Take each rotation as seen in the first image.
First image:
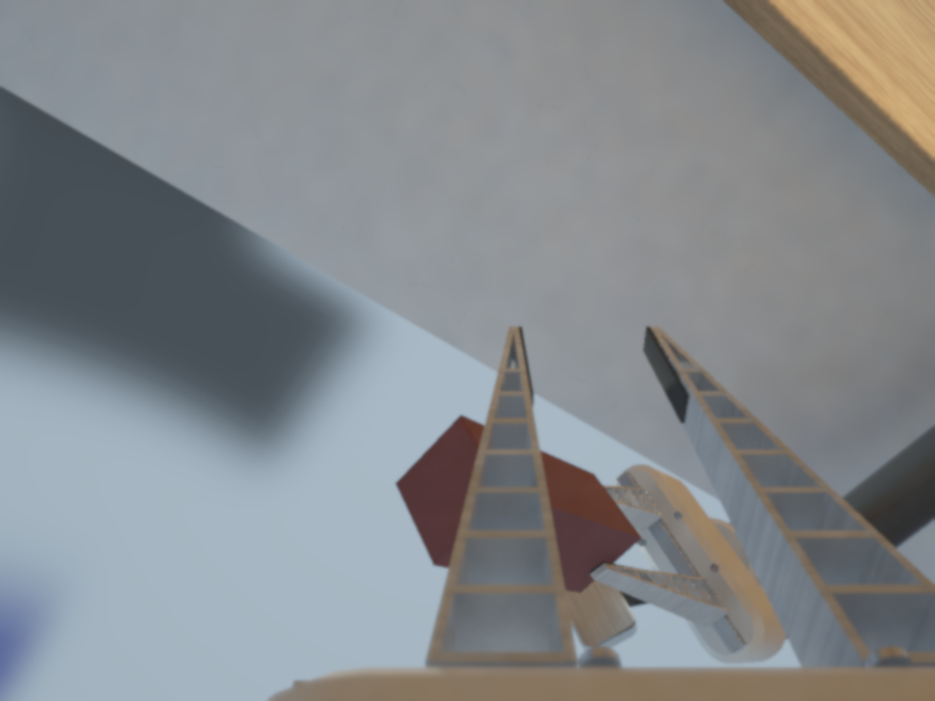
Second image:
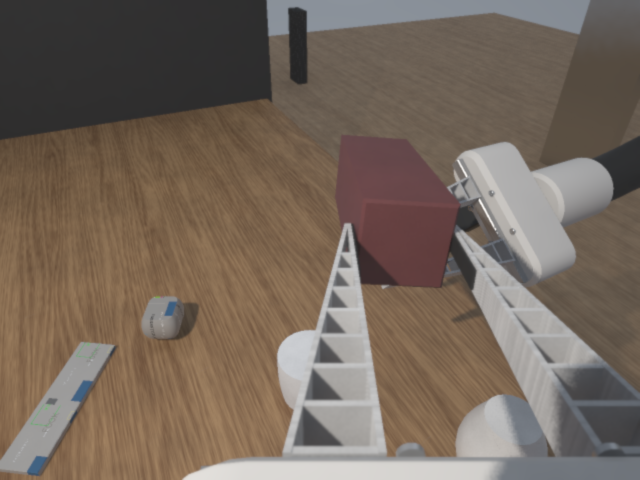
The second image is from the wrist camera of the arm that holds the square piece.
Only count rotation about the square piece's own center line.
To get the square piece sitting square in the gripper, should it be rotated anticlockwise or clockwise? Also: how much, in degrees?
clockwise, 5°
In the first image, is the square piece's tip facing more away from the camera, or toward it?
toward
